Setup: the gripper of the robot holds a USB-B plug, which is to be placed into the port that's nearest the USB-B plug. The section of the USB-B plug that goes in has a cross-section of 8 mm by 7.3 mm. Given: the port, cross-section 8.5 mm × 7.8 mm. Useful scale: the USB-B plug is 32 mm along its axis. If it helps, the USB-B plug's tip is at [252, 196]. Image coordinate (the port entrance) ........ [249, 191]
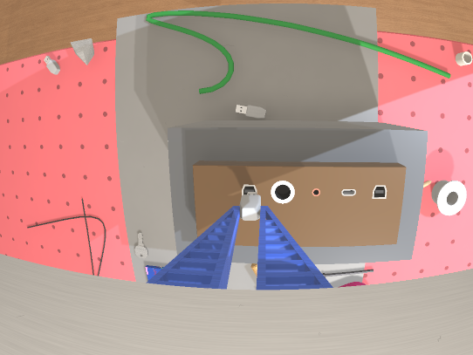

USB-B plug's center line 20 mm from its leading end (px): [250, 206]
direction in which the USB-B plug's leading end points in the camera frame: [0.00, -0.18, 0.98]
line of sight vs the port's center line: 18°
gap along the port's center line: 3.7 mm
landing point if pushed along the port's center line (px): [252, 195]

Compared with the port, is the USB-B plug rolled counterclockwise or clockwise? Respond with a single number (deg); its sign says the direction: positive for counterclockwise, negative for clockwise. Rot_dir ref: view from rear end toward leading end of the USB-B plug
0

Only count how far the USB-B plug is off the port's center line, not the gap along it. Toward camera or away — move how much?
1.6 mm toward the camera.

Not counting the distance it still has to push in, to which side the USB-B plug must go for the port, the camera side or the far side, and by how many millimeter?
To the camera side, 1.6 mm.

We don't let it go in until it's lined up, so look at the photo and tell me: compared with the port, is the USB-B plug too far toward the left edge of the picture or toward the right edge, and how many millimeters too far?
Toward the right edge, 2.9 mm

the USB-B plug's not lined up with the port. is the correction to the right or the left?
to the left

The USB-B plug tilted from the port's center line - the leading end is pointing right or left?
left

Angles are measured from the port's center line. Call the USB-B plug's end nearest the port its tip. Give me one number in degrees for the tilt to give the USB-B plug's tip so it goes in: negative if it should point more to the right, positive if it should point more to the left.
-4°
